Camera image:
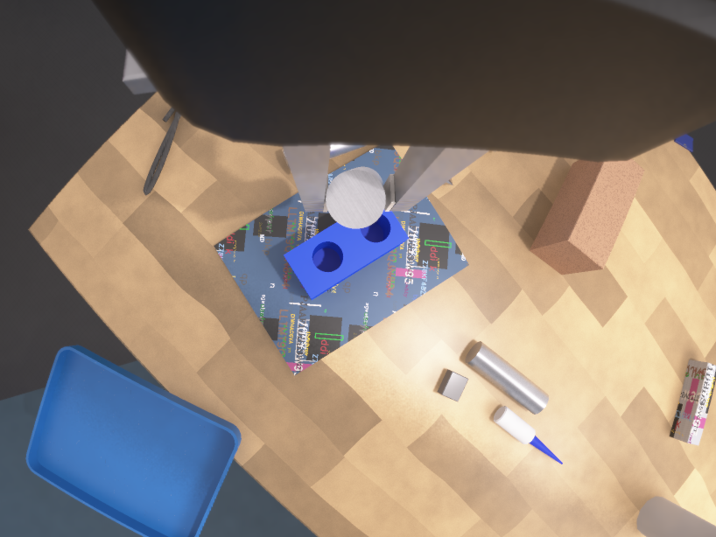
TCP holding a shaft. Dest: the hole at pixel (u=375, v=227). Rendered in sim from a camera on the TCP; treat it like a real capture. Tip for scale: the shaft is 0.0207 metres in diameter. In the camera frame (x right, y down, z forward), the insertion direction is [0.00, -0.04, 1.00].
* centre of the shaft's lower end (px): (362, 187)
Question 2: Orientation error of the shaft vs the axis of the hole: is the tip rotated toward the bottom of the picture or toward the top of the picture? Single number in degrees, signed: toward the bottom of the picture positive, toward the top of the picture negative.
-18.2
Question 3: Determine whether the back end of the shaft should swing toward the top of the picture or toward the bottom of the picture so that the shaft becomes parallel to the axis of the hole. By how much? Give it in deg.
up, 18.2 deg
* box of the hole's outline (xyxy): [360, 212, 390, 242]
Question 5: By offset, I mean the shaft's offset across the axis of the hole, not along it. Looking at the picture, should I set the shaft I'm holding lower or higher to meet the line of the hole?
lower
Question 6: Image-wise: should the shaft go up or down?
Down
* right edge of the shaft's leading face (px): (383, 187)
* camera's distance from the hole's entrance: 32.3 cm
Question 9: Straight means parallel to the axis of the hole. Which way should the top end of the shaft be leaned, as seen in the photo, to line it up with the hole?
Right
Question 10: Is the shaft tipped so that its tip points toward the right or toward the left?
Its tip points toward the right.
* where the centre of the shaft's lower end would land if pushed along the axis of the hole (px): (350, 219)
